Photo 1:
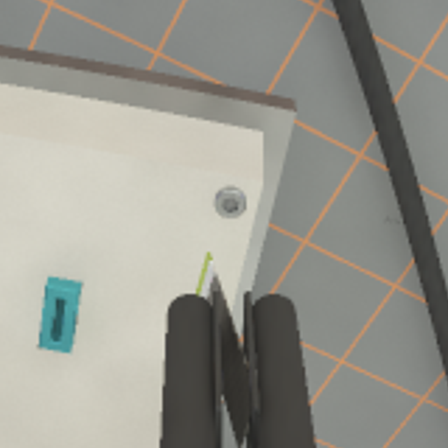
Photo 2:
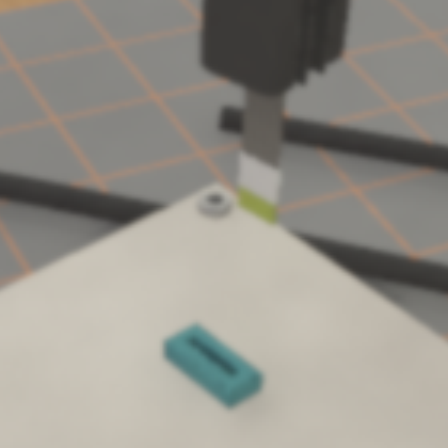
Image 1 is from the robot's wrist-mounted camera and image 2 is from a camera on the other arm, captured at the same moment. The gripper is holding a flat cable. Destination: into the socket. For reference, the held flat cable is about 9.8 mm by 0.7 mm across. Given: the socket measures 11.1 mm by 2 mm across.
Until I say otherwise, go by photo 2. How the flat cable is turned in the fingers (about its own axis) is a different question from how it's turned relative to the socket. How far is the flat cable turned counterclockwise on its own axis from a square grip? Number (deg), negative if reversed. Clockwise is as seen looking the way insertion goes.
-15
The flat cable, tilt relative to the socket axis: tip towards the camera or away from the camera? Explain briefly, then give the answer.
Tip at (256, 215)
20 mm back along its center line: (264, 104)
If it were straight, that would be at (263, 115)
The difference has a component of 13.6 px away from the camera
At about 3.31 px/mm, that's 13.6 / 3.31 = 4.1 mm
Its tail end leans asin(4.1 / 20) = 12° that way, so its tip points towards the camera
Answer: towards
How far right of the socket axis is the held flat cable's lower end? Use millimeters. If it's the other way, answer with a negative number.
5.9
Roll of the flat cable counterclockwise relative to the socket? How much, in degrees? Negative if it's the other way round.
-4
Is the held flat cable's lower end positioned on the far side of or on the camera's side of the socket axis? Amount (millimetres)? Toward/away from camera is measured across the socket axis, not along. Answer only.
far side, 33.6 mm
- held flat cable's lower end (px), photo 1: (202, 274)
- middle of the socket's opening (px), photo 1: (58, 321)
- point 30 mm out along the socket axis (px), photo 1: (31, 408)
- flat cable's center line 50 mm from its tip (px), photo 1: (242, 404)
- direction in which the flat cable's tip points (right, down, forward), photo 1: [-0.12, -0.45, 0.89]
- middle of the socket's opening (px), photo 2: (213, 355)
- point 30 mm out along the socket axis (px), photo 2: (220, 200)
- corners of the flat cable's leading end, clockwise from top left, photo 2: (237, 205), (240, 205), (275, 225), (272, 226)
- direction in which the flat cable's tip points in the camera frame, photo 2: [-0.06, 0.81, 0.58]
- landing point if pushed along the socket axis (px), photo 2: (255, 231)
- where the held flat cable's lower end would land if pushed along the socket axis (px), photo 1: (203, 265)
